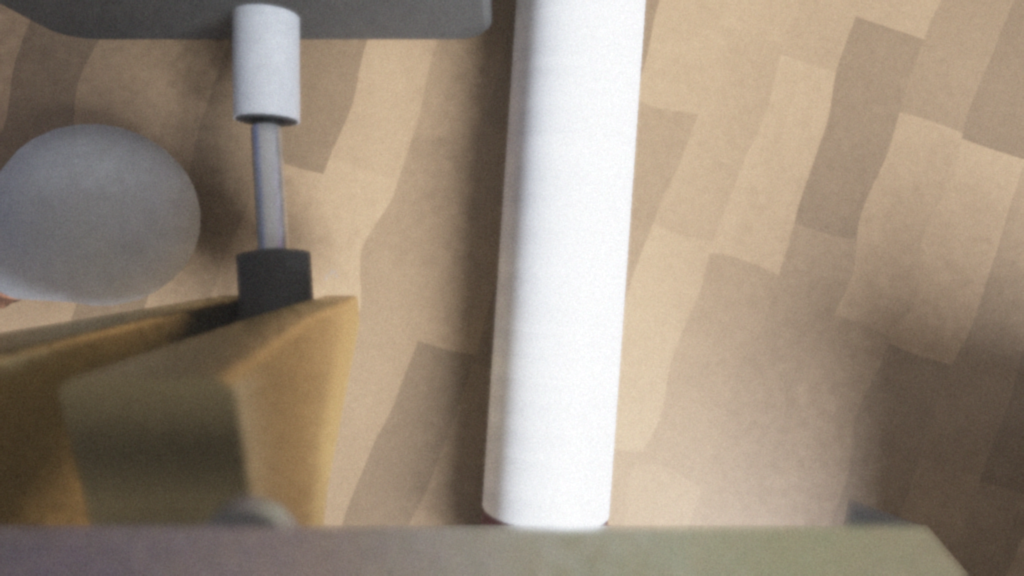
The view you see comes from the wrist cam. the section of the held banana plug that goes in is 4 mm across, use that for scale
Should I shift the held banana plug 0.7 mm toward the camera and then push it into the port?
No. Swing the held banana plug's tail end 3 deg left and 8 deg away from the camera, pivoting on its tip. Then make that move, and slide it straight in.
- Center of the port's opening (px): (266, 120)
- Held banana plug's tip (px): (265, 123)
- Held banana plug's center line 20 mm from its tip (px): (274, 269)
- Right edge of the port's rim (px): (284, 121)
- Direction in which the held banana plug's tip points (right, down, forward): [-0.09, -0.99, 0.09]
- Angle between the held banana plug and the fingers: 65 deg
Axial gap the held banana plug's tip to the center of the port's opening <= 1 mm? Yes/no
Yes
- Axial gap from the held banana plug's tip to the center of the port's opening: 0.3 mm
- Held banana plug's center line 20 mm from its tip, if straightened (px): (266, 271)
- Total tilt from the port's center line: 8 deg
